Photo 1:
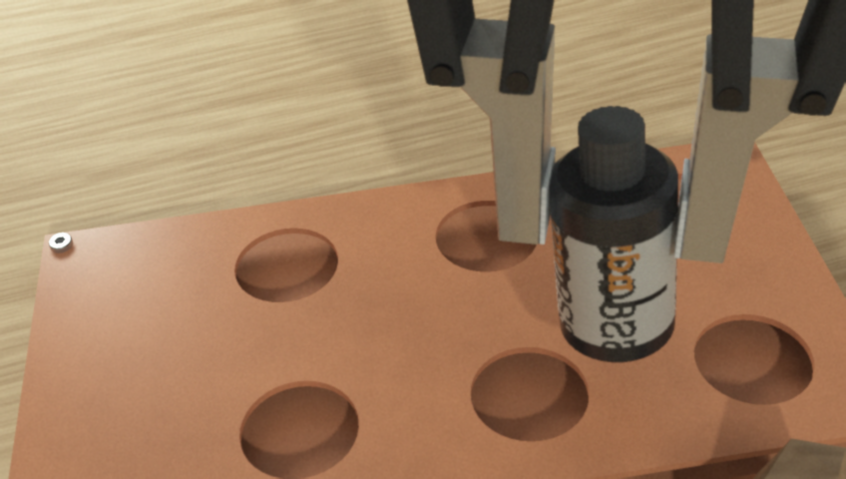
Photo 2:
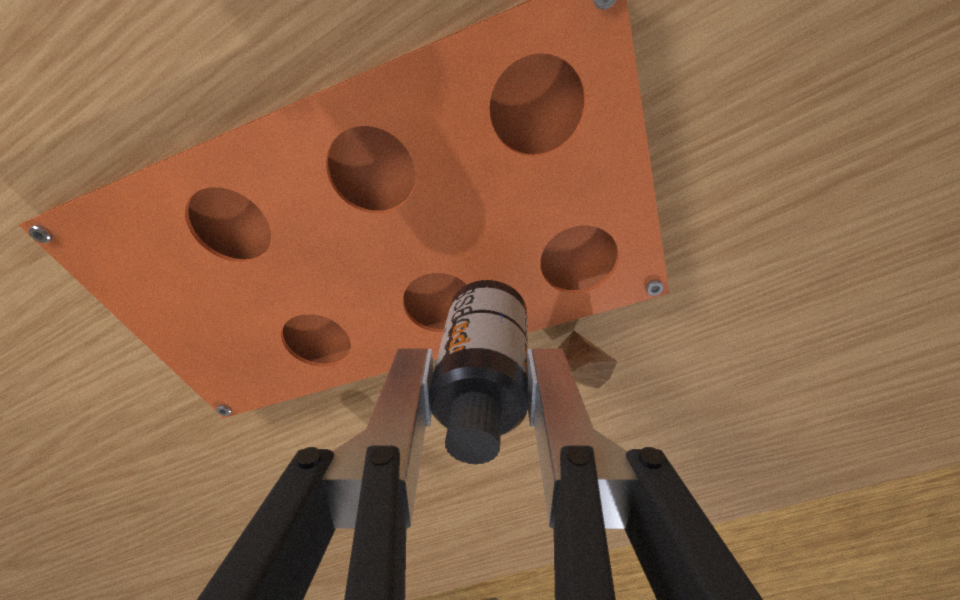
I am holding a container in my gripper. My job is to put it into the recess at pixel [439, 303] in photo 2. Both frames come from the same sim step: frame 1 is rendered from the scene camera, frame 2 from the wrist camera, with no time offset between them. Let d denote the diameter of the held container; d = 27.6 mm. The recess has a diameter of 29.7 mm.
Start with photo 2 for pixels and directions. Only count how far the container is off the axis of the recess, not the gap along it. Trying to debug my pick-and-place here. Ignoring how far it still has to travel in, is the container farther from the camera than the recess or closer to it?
Closer
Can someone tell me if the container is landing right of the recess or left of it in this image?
It's landing right of it.
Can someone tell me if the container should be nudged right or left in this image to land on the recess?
It should be nudged left.
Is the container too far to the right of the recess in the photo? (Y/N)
Y
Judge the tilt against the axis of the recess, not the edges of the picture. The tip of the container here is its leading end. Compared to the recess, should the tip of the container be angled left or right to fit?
Left.
